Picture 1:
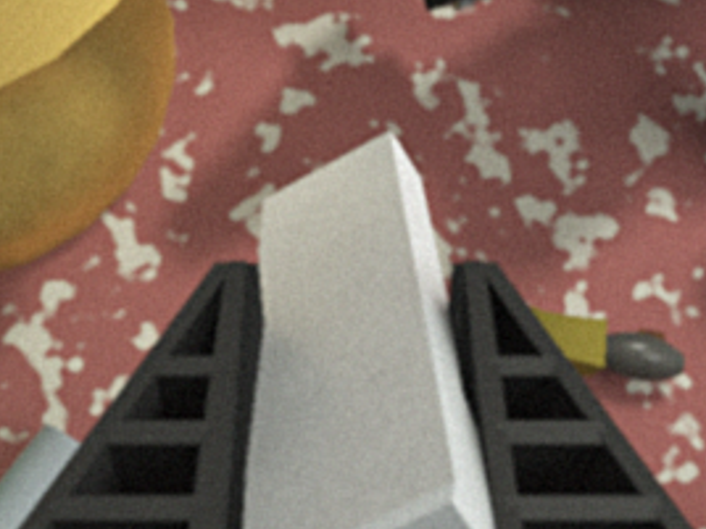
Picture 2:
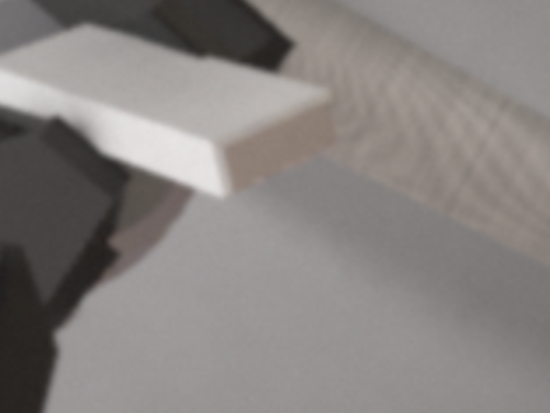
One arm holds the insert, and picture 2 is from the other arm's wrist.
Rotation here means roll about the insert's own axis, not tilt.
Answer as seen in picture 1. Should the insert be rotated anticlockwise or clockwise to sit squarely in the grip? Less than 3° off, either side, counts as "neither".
Clockwise
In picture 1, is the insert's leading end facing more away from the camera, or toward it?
Away
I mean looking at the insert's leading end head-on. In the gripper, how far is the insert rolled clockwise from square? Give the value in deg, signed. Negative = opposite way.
30
